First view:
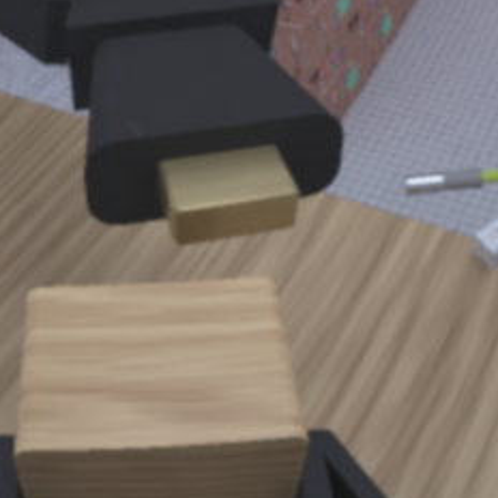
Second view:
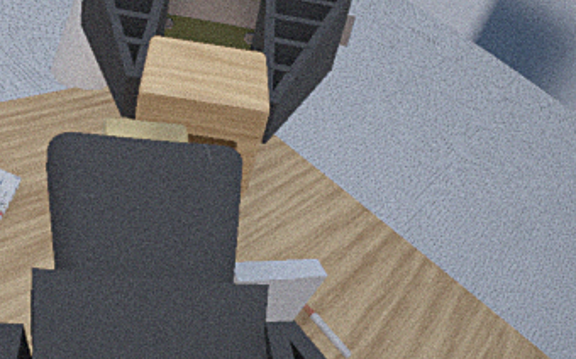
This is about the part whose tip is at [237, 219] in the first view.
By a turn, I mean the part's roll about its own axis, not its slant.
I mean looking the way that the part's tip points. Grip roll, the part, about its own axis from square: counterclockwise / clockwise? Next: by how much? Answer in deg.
Clockwise, 8.0 degrees
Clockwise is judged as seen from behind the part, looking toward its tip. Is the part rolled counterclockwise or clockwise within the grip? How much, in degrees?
Clockwise, 8.0 degrees
